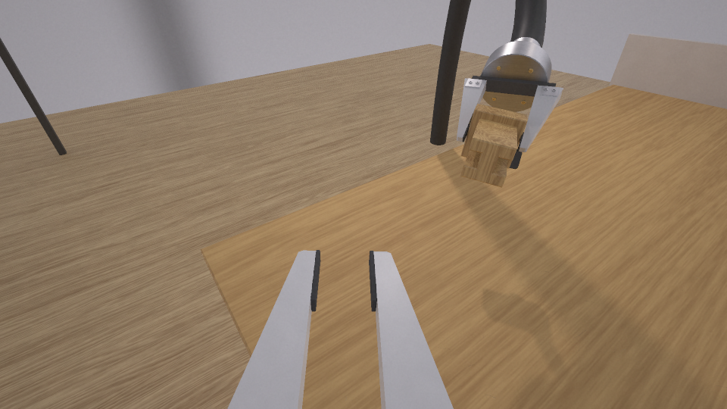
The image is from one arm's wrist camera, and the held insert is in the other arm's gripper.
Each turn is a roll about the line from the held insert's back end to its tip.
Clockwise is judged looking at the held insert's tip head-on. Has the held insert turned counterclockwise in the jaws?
No
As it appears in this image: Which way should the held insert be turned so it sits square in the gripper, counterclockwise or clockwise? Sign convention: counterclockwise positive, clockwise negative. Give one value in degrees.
6.5
